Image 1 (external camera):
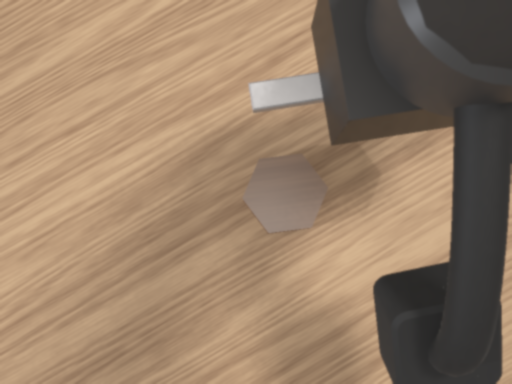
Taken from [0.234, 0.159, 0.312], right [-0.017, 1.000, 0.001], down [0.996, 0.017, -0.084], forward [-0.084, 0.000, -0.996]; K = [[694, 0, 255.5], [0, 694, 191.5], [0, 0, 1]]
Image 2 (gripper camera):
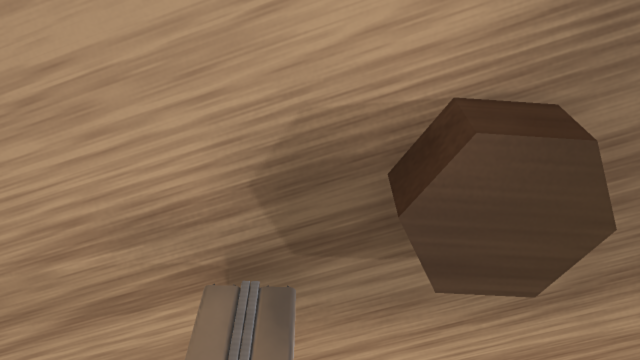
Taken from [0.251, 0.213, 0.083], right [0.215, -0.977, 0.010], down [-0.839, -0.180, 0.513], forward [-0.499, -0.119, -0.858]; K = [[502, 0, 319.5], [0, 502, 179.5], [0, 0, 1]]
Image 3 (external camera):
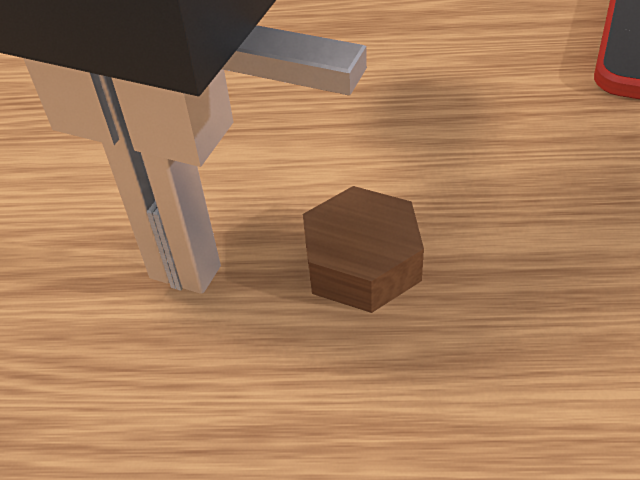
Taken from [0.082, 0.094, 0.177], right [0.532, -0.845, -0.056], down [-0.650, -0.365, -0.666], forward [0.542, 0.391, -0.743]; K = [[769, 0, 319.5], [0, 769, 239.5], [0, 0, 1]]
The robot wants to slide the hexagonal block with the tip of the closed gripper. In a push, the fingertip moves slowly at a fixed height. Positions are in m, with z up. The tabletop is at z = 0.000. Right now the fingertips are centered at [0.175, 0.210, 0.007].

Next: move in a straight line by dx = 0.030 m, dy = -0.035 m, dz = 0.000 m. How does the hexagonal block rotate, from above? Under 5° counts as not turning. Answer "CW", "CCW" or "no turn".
no turn
